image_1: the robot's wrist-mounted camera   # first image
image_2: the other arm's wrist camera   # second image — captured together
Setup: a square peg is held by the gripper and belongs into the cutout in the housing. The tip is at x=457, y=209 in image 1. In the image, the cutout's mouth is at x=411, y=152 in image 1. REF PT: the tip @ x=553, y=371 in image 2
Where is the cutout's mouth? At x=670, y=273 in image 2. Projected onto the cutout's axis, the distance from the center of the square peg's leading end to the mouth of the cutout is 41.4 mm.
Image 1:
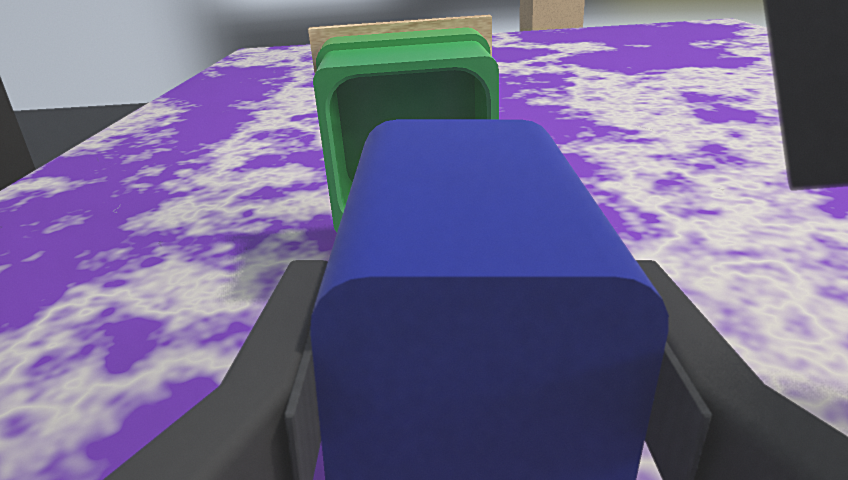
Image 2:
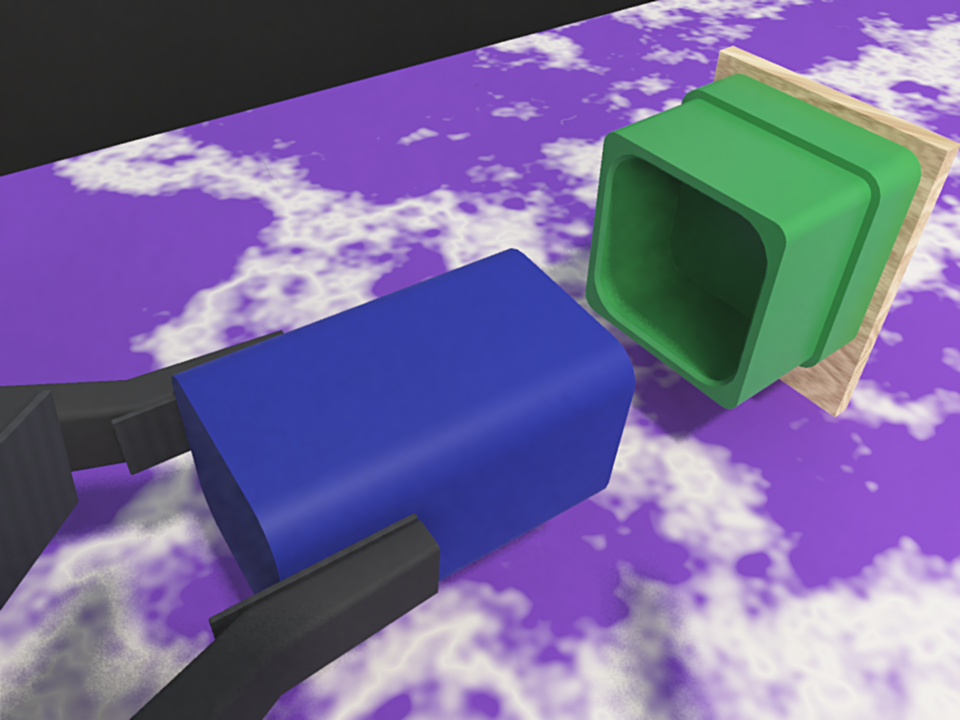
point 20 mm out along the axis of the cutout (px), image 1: x=414, y=177
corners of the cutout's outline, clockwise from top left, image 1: x=325, y=80, x=486, y=68, x=488, y=215, x=344, y=226
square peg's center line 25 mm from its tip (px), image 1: x=463, y=262
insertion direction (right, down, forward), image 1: [-0.06, -0.45, 0.89]
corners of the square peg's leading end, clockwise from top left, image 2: x=502, y=233, x=642, y=362, x=603, y=504, x=488, y=378
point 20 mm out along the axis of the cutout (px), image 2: x=604, y=307
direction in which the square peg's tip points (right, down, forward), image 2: [0.83, -0.36, 0.43]
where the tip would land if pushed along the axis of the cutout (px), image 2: x=698, y=291
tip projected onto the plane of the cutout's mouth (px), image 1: x=441, y=149
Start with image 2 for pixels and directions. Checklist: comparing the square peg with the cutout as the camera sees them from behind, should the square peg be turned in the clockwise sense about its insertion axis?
No
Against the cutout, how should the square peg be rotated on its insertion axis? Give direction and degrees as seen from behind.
Anticlockwise 3.5°
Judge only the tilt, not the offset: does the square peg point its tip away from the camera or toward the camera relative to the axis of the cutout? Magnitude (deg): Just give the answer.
1.1° toward
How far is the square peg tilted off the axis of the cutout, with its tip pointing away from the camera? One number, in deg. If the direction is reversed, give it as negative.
-1.1
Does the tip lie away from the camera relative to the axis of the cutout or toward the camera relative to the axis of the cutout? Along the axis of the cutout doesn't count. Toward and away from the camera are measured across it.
toward
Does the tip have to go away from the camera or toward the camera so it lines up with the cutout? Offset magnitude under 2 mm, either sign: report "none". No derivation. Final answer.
away
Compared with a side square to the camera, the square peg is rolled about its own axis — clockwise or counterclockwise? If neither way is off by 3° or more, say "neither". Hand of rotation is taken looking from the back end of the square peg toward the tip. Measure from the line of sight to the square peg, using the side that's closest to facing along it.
counterclockwise
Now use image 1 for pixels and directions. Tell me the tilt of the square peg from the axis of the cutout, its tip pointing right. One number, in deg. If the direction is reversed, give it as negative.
3.1
